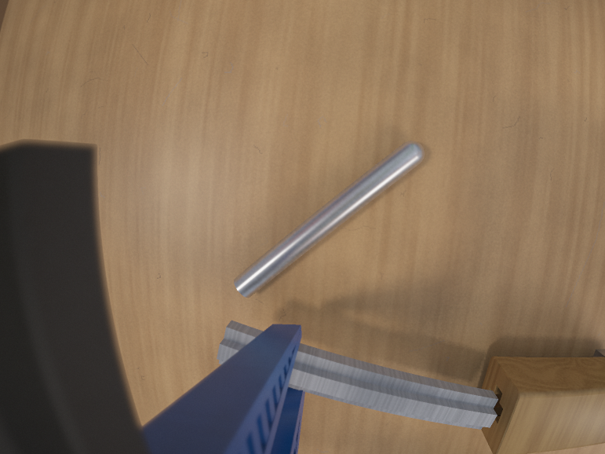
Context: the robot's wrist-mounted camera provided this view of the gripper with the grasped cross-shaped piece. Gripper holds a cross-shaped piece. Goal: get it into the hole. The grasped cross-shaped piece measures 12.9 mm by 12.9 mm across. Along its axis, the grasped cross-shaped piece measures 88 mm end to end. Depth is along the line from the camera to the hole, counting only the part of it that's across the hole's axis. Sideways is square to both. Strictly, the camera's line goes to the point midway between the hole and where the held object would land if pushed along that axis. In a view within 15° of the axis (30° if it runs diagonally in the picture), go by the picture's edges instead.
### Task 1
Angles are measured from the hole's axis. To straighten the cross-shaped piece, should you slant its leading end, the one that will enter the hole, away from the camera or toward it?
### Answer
toward
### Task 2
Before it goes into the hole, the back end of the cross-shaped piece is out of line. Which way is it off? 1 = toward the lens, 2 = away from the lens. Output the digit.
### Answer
1
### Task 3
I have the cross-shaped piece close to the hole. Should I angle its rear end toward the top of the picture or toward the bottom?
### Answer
Bottom
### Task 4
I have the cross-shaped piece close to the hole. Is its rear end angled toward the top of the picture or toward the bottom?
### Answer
Top
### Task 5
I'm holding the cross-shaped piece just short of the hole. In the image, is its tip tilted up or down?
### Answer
Down
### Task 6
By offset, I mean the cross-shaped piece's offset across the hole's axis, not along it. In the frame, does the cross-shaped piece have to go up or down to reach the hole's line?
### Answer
It has to go up in the frame.
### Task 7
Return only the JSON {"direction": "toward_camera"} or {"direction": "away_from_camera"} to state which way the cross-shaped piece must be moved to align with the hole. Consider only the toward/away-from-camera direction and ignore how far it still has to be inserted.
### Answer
{"direction": "away_from_camera"}
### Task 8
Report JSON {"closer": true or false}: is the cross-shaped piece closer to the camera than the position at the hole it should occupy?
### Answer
{"closer": true}
